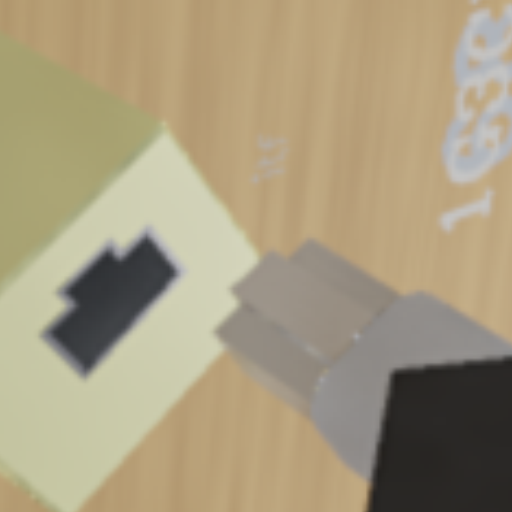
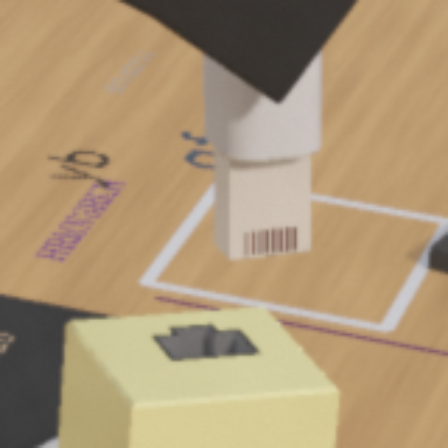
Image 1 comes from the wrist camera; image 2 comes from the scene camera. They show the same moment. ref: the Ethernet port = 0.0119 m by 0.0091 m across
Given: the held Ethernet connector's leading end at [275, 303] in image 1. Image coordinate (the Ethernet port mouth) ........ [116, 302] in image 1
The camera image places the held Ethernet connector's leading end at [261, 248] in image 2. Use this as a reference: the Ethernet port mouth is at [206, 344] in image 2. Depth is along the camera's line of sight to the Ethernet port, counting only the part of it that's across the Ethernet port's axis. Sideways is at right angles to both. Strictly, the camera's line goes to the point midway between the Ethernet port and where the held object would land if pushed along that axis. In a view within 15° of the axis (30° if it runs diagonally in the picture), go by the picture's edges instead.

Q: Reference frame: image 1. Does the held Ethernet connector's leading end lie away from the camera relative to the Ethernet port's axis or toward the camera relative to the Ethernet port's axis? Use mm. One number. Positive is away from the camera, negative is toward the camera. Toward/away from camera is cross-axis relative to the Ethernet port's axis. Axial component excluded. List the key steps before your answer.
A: Image 1: tip at [275, 303], Ethernet port at [116, 302]
Image 2: tip at [261, 248], Ethernet port at [206, 344]
Let g be the gap along the axis, d the offset away from image 1's camera, and s the offset downward in image 1
s ≈ -7.1 mm
In image 1 it looks 10.8 mm out along the axis: 0.74 g + 0.67 d + 0.02 s = 10.8
In image 2 it looks 13.8 mm out along the axis: 0.91 g - 0.34 d - 0.24 s = 13.8
Solving: g = 13.7 mm, d = 1.2 mm
Final answer: 1.2
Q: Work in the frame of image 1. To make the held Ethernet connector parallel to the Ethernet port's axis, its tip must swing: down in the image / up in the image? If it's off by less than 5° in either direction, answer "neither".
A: neither
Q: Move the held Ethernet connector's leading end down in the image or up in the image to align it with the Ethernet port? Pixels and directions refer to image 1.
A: Down
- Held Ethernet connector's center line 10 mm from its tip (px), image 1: [348, 353]
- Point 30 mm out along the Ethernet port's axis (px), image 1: [352, 454]
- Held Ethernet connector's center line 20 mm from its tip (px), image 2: [262, 110]
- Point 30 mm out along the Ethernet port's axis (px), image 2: [222, 142]
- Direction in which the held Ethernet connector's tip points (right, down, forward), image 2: [0.03, 0.97, 0.24]
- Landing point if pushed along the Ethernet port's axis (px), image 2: [254, 340]
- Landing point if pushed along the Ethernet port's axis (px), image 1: [171, 241]
